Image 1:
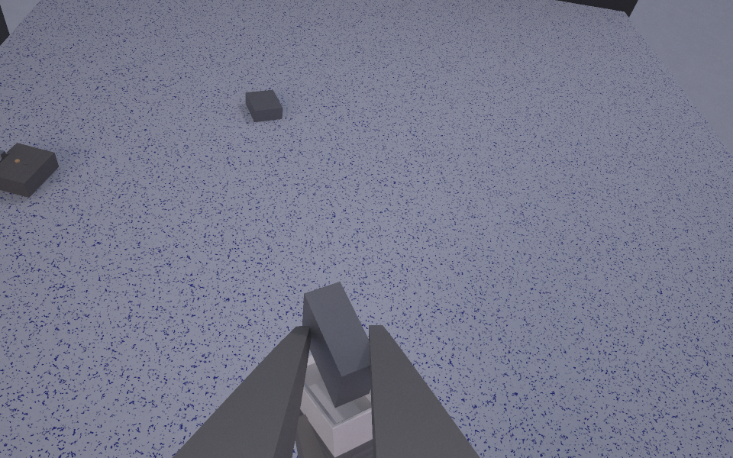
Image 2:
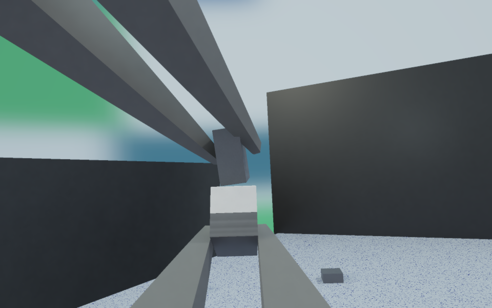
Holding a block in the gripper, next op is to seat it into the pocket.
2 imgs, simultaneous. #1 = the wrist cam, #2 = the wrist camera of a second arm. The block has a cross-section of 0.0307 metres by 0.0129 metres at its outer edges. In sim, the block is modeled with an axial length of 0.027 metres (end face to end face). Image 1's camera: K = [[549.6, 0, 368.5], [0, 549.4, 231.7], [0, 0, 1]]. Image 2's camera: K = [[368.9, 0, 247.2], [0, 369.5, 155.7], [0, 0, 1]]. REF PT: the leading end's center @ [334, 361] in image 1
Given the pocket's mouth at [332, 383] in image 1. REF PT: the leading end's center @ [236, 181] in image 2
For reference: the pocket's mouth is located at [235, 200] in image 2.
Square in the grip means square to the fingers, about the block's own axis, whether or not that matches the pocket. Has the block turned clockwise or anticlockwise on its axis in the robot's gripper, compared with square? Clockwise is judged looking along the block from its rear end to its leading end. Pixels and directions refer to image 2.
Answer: Anticlockwise
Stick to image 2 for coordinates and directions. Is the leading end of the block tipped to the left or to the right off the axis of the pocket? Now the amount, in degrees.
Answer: Right, 8°
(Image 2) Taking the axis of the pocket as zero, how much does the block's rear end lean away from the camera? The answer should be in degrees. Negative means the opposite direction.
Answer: -28
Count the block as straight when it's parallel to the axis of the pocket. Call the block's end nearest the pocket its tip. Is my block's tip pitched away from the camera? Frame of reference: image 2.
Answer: Yes.
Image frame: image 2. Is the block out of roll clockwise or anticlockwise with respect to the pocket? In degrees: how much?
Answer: Clockwise, 5°
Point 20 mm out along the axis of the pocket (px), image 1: [329, 338]
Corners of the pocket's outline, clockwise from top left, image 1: [295, 366], [329, 352], [373, 401], [336, 418]
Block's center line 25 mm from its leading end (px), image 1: [340, 329]
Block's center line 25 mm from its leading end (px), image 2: [229, 134]
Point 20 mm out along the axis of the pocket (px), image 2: [234, 165]
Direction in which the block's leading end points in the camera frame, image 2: [0.15, 0.99, 0.02]
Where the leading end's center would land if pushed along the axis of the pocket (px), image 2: [236, 199]
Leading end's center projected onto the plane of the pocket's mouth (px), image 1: [336, 384]
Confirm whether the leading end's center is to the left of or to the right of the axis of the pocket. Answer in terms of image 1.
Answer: Right
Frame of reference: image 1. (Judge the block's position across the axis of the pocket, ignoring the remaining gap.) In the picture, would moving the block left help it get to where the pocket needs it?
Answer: Yes
